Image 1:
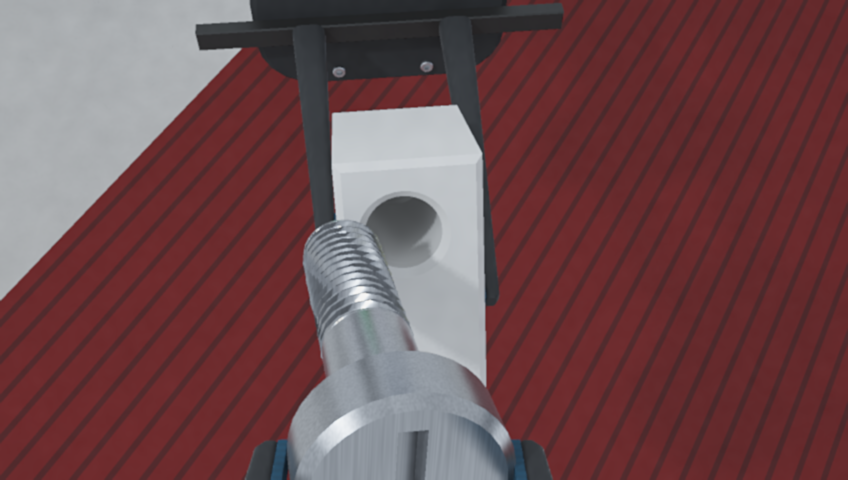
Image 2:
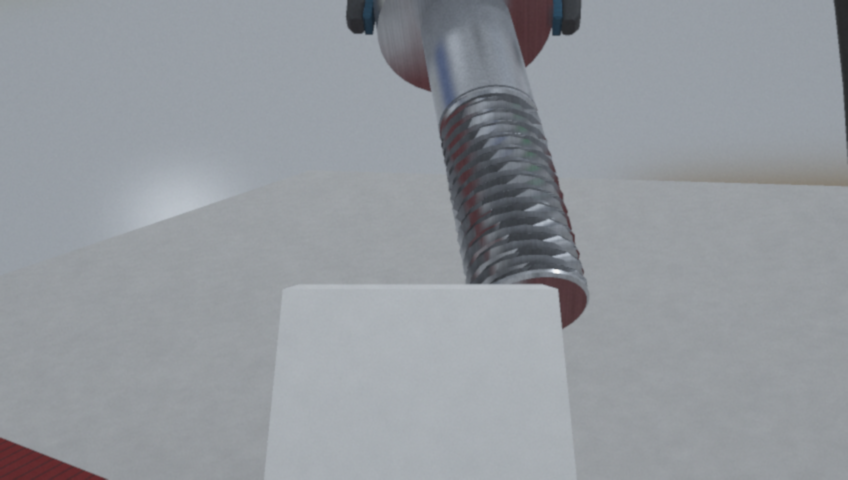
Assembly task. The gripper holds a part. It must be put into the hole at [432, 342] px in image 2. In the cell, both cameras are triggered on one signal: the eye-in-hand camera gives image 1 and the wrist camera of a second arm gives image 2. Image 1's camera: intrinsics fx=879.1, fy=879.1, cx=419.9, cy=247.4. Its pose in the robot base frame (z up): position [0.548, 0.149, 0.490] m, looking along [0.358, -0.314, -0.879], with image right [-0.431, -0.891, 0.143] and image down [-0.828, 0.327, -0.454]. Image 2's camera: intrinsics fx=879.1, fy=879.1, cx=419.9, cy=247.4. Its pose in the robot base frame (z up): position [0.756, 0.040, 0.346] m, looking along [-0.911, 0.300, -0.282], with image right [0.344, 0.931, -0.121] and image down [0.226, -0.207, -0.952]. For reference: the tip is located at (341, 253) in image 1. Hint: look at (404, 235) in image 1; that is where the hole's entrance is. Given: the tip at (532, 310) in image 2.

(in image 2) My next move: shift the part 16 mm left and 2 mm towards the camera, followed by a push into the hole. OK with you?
Not yet. Swing the part's rear end 7° right and 4° towards the camera, pivoting on its tip. Then make that move, and slide it straight in.

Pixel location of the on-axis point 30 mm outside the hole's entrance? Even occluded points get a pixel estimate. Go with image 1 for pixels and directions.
(413, 285)

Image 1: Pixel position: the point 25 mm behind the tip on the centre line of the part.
(355, 303)

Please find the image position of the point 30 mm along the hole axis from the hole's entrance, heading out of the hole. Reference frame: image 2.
(431, 190)

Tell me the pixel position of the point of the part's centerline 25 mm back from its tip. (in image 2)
(505, 195)

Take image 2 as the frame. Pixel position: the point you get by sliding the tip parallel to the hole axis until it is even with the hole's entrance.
(534, 345)

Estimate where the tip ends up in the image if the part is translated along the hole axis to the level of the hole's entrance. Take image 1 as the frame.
(341, 243)

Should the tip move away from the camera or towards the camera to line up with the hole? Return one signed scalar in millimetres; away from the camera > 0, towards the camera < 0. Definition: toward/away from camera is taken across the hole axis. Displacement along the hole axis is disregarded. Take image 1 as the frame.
-1

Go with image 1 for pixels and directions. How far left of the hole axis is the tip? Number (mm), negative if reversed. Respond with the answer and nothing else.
16

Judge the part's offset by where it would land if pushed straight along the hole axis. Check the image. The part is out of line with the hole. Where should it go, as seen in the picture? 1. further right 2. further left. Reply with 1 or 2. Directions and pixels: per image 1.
1
